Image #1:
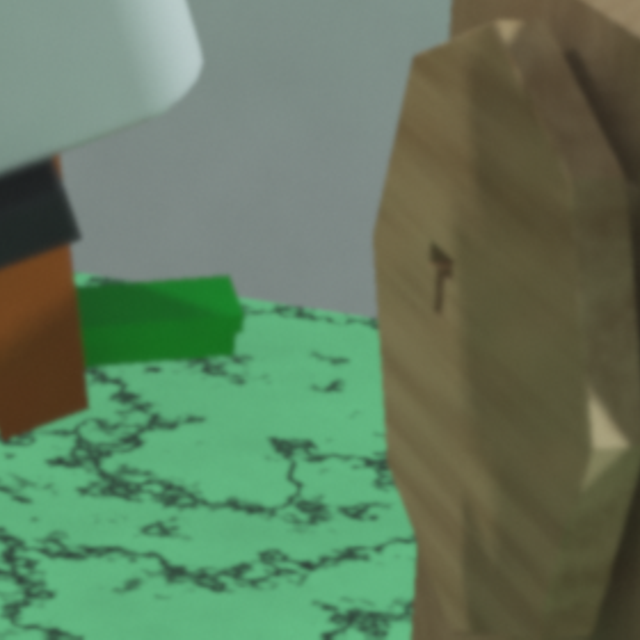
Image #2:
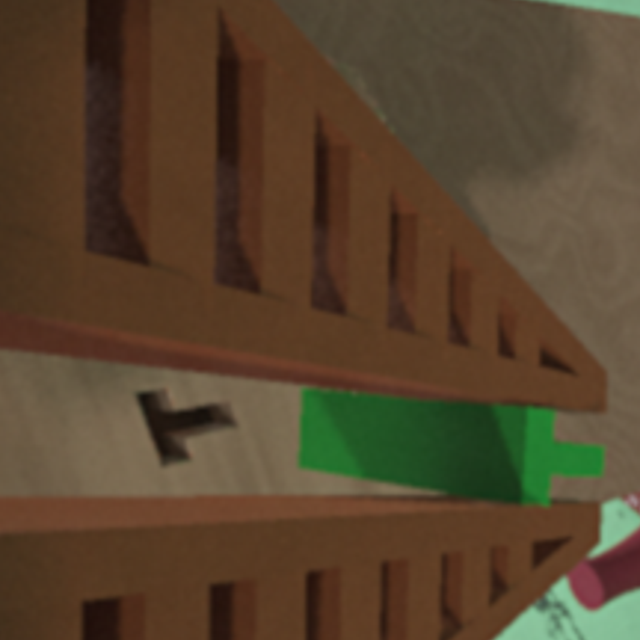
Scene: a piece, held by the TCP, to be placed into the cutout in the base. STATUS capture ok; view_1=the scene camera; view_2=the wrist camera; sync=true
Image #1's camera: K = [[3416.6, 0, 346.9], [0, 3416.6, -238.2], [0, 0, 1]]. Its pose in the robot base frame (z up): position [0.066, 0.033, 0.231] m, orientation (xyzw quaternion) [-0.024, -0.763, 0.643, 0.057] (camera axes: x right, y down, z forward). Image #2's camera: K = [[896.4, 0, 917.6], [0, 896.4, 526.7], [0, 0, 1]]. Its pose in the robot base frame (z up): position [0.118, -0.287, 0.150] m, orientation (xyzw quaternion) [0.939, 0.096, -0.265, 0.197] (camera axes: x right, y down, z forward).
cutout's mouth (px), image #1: (439, 283)
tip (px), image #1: (234, 321)
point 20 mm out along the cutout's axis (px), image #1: (263, 291)
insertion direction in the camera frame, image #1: [0.95, 0.00, 0.31]
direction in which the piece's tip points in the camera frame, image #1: [0.96, -0.03, 0.27]
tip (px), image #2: (342, 430)
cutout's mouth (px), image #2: (193, 421)
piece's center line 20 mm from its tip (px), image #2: (477, 448)
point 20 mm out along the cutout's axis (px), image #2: (283, 429)
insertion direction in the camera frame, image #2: [-0.84, -0.10, 0.53]
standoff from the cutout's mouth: 2.29 cm
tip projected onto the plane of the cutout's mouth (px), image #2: (234, 421)
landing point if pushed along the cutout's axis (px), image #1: (434, 311)

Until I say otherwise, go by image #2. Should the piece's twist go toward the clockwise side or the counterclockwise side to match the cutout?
counterclockwise

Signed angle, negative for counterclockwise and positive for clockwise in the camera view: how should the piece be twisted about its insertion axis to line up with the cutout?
-18°

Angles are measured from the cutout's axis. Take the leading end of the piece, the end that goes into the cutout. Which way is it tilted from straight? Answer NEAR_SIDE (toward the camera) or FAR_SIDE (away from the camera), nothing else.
NEAR_SIDE

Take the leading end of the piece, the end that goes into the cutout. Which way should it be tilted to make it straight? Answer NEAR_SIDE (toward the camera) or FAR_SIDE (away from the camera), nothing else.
FAR_SIDE

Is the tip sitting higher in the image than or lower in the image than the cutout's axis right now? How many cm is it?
0.04 cm higher

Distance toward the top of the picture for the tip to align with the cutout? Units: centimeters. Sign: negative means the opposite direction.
-0.04

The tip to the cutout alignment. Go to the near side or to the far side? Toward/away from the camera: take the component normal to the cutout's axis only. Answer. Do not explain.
near side

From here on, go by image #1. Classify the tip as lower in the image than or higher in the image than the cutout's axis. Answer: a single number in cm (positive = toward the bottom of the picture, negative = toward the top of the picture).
0.31

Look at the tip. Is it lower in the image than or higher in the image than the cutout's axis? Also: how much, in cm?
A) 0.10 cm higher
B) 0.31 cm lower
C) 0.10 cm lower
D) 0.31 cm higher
B
